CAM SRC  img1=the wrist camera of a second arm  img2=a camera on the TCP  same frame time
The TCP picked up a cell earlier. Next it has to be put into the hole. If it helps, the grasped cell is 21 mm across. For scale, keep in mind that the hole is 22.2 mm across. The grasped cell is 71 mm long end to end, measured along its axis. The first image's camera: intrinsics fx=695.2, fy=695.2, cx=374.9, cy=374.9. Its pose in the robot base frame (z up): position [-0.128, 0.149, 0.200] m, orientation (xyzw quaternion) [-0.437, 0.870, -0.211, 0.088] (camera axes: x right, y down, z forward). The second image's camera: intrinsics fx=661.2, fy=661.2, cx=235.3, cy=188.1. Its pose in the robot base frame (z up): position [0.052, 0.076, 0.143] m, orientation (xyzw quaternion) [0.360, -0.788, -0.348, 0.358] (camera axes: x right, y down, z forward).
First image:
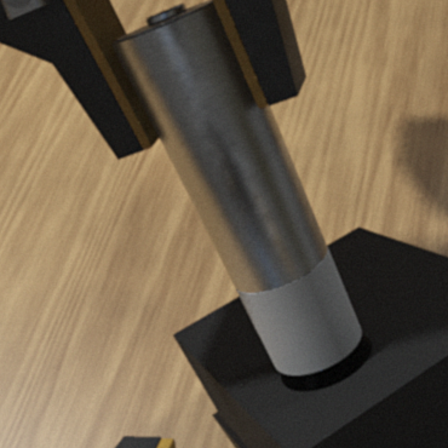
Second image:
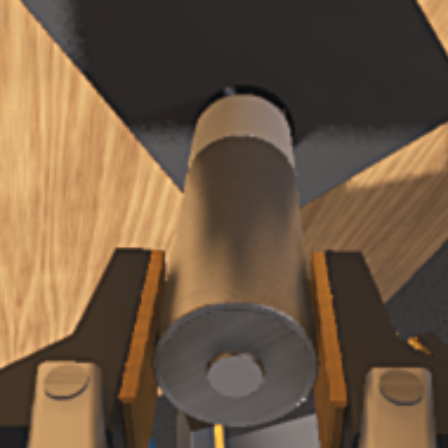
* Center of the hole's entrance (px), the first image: (326, 360)
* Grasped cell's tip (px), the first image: (318, 347)
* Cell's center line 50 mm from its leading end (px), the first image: (219, 131)
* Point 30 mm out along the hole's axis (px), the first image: (273, 244)
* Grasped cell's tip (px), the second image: (242, 139)
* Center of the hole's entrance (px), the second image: (244, 131)
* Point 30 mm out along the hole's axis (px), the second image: (242, 197)
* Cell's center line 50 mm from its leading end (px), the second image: (238, 275)
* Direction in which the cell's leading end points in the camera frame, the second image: [0.02, -0.48, 0.88]
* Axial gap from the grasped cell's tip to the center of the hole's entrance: 3.9 mm
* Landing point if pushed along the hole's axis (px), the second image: (242, 132)
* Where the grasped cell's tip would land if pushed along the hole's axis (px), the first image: (324, 361)

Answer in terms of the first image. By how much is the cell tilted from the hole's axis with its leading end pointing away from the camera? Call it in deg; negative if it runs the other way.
0
